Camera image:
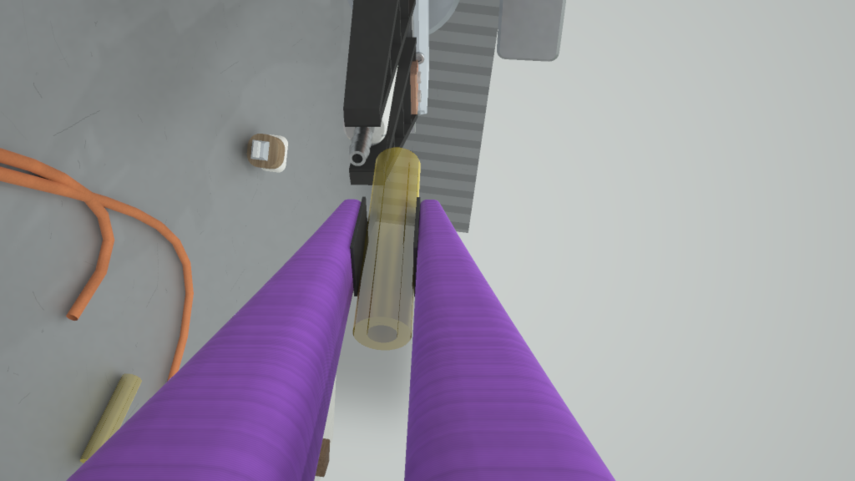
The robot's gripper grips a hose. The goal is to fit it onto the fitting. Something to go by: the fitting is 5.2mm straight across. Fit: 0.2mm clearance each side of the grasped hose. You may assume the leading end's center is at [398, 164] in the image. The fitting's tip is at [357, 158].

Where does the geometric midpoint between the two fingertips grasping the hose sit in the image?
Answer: [392, 219]
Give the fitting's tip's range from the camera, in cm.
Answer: 14.2 cm
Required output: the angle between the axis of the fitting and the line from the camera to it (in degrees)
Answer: 29.9
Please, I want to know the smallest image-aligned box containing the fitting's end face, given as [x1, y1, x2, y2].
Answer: [348, 151, 365, 165]
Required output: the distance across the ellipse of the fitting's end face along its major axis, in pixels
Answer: 17
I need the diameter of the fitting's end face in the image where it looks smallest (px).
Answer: 15
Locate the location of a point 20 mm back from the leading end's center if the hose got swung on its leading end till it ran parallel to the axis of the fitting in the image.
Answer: [392, 211]
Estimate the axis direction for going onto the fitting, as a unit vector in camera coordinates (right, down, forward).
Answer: [0.02, -0.59, 0.80]
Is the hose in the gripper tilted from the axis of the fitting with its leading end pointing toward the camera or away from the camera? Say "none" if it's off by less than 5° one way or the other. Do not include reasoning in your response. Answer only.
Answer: toward
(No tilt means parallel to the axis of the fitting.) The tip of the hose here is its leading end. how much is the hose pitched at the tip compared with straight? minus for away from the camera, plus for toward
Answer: +9.9°
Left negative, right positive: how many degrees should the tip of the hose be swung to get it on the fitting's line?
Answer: 1.7°
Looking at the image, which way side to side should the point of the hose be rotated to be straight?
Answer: Right
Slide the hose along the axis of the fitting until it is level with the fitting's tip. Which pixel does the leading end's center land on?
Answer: [398, 160]
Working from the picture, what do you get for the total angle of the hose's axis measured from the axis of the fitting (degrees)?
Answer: 10.0
